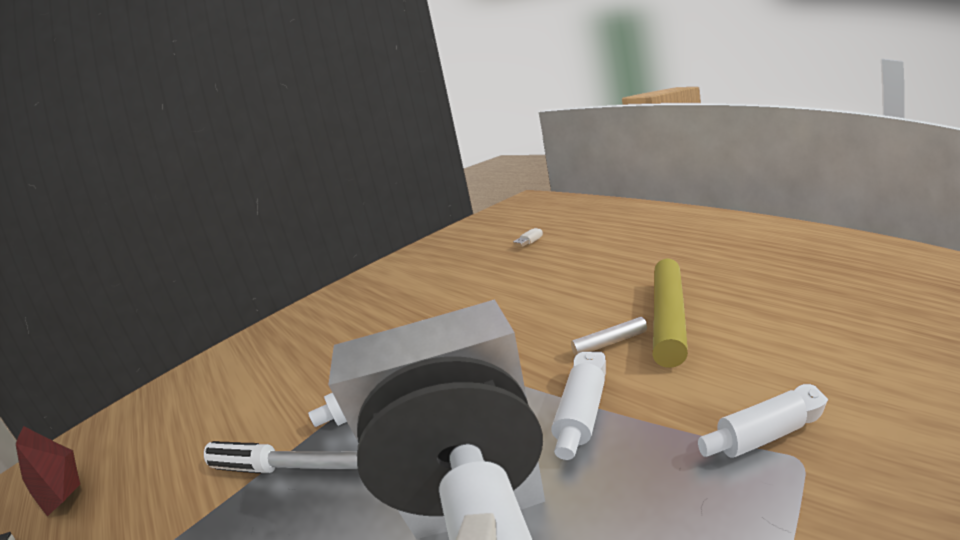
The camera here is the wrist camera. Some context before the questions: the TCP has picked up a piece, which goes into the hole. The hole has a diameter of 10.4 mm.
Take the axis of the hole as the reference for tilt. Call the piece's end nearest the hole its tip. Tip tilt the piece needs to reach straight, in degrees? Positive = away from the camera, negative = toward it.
-4°
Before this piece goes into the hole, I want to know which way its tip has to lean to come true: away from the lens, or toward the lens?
Toward the lens
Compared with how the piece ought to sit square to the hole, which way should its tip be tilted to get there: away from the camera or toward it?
Toward it
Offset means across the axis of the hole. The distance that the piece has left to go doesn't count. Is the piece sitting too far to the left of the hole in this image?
No
